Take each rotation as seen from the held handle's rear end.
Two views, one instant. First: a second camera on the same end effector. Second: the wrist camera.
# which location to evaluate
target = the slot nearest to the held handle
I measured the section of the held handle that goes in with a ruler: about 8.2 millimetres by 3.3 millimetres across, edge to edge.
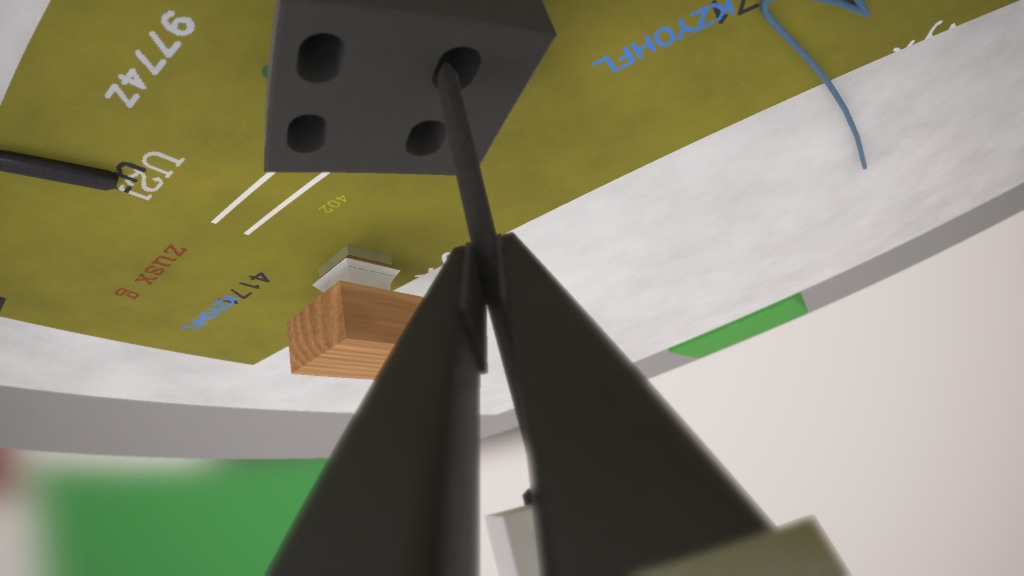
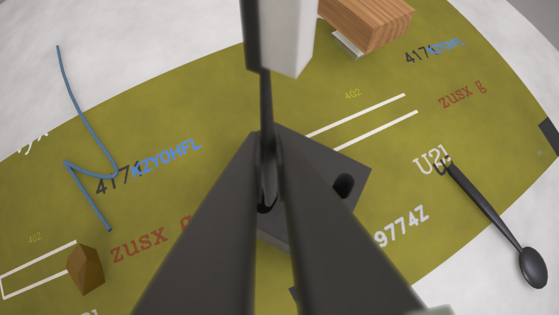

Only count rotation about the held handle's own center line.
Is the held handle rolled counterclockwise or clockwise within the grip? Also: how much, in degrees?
clockwise, 32°
